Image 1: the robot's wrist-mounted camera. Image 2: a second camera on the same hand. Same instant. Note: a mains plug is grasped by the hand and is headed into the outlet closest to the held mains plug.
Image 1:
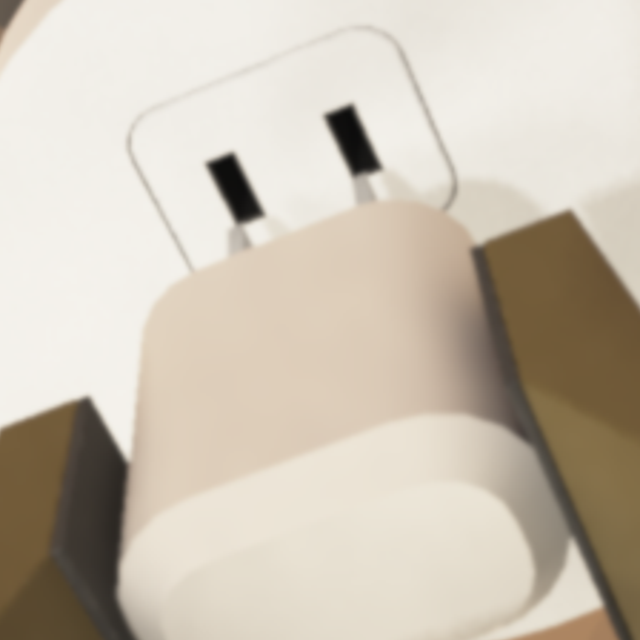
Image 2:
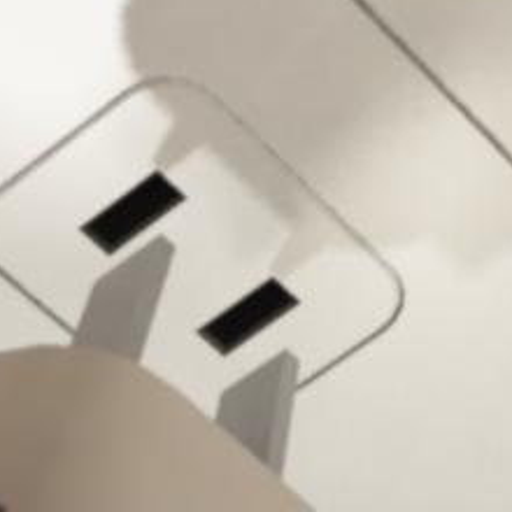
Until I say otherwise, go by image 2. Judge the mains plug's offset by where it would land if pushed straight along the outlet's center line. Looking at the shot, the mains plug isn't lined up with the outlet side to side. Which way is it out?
Right

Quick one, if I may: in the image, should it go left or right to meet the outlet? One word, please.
left

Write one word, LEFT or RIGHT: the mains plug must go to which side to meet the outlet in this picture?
LEFT

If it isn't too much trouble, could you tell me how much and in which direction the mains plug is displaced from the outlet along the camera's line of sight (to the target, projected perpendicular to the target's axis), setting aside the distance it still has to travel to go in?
2 mm toward the camera

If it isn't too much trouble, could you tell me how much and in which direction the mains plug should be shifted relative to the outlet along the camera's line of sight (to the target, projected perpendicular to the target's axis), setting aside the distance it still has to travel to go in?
2 mm away from the camera
